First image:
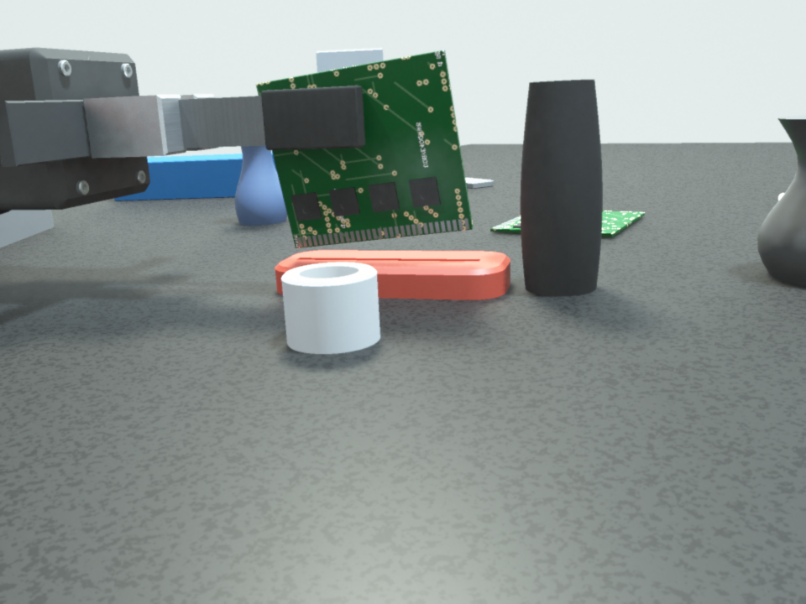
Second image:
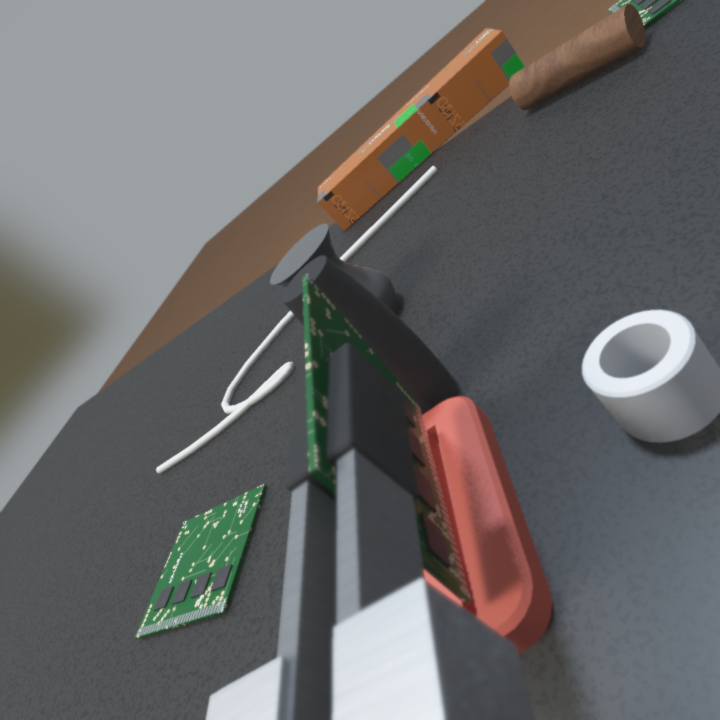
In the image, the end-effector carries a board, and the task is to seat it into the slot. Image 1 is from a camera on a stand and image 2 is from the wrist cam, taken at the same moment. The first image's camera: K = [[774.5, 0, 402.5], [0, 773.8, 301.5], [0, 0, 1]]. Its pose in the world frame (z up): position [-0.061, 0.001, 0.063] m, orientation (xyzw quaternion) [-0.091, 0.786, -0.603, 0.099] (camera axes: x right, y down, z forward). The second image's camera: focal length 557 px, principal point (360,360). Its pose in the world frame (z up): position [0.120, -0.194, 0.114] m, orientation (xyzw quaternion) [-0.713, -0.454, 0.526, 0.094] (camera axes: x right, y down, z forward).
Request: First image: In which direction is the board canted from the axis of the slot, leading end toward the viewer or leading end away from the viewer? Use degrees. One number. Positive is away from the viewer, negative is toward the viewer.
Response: 6
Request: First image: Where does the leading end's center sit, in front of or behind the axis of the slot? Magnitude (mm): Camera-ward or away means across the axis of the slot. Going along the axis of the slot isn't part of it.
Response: 2.4 mm in front
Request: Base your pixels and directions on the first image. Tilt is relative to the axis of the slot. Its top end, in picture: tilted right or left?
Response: left
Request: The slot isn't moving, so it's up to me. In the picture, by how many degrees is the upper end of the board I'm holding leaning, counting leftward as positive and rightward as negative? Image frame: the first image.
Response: 8°
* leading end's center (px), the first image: (381,238)
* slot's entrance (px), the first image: (386,259)
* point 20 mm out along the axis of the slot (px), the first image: (382,201)
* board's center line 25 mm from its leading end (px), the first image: (366,166)
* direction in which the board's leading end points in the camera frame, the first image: [0.18, 0.92, 0.35]
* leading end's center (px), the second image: (438,487)
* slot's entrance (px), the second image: (447,505)
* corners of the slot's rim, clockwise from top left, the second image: (426,430), (435,424), (478,615), (465,622)
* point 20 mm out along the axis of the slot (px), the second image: (401,466)
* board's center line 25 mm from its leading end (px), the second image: (388,435)
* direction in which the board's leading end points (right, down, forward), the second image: [0.55, 0.62, 0.56]
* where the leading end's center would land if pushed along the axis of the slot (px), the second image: (455,502)
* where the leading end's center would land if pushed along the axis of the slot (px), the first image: (382,261)
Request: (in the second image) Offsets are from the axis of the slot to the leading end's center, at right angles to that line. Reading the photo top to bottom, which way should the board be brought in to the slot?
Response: Toward the bottom
